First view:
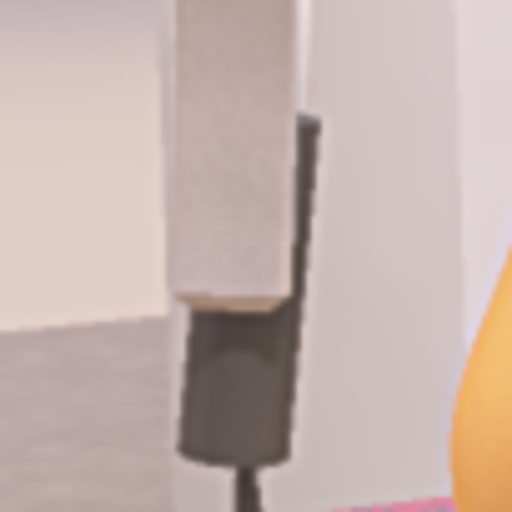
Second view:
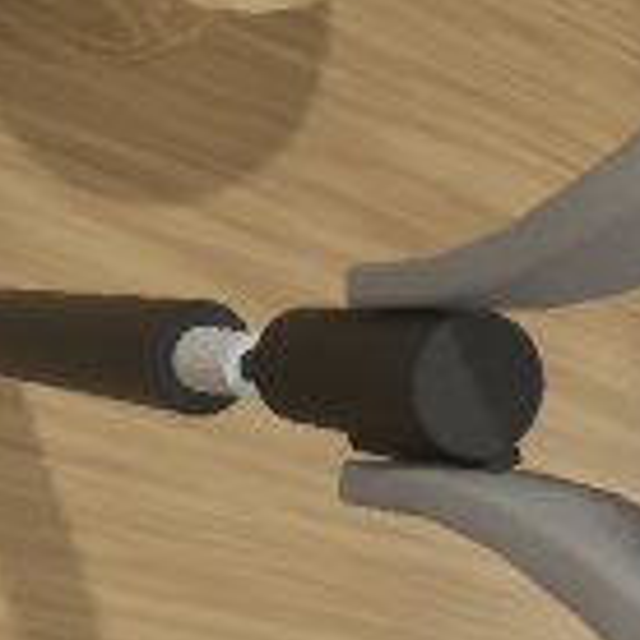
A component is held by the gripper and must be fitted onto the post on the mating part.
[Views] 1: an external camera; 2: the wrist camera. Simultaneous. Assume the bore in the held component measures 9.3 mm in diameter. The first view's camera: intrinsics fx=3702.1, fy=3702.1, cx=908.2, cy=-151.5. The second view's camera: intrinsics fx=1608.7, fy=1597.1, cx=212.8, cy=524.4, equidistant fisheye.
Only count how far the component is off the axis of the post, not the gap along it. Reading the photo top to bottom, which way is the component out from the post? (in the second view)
Toward the top

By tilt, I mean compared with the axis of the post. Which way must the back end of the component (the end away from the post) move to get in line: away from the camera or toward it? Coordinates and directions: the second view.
Away from the camera

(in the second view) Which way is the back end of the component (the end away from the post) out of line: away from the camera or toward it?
Toward it

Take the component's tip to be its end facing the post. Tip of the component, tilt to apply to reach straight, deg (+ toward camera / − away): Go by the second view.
7°

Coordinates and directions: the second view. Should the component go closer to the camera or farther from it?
Closer

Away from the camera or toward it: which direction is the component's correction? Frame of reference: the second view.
Toward the camera.
